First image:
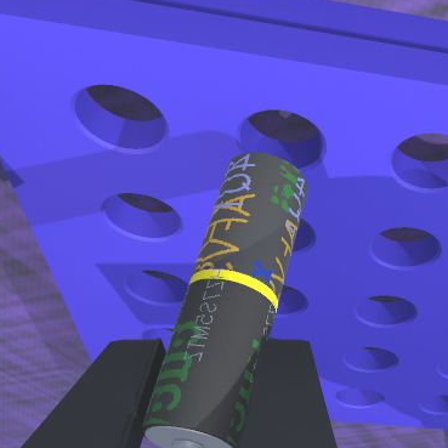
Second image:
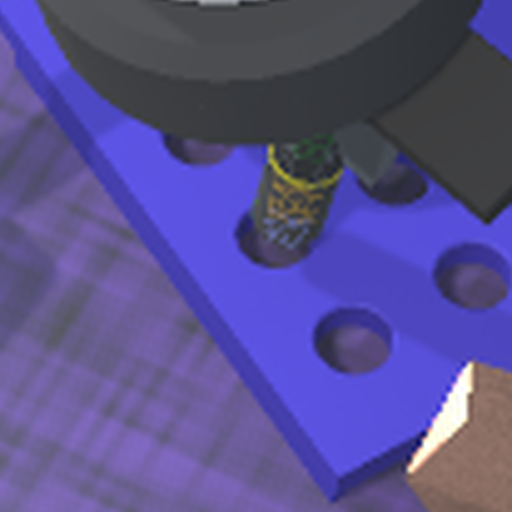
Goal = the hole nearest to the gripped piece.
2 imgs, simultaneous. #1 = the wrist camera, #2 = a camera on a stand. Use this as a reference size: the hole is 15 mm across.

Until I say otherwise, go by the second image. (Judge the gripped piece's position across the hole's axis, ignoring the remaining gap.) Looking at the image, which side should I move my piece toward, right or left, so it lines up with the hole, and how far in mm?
Left, 2.1 mm

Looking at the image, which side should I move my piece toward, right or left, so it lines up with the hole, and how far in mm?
Left, 2.1 mm

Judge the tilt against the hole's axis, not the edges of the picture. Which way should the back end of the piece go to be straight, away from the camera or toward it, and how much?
Away from the camera, 5 degrees.

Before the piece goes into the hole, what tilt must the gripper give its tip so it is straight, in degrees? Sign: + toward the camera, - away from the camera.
+5°

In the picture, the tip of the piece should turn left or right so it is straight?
right

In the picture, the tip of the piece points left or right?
left
